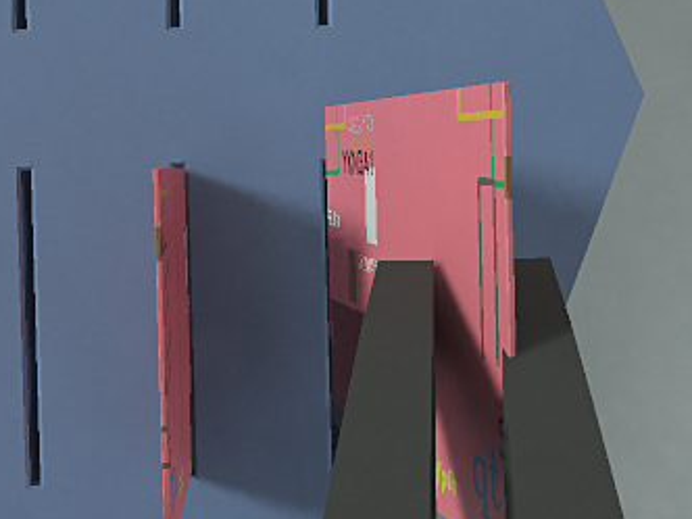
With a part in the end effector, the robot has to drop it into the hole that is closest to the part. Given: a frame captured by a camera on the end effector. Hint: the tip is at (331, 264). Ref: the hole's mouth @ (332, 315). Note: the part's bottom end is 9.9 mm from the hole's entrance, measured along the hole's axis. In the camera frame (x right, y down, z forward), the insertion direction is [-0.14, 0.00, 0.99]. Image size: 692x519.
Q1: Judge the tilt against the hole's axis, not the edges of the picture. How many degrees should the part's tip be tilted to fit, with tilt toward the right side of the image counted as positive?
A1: 10°
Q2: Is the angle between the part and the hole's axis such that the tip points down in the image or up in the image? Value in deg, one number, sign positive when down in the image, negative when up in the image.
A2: -1
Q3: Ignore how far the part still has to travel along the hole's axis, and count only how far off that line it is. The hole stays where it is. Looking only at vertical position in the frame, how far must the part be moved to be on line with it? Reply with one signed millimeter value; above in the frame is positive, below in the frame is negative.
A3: -9.7 mm
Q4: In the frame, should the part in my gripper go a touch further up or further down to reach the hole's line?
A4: down
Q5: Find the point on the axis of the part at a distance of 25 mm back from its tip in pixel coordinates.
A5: (368, 278)
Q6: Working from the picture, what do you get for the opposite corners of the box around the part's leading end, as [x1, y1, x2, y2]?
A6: [324, 115, 337, 414]
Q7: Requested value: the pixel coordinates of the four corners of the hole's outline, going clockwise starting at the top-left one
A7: (323, 165), (333, 165), (341, 464), (332, 464)
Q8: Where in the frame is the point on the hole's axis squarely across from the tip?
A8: (335, 321)
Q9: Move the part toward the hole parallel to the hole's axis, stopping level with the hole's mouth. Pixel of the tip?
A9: (328, 260)
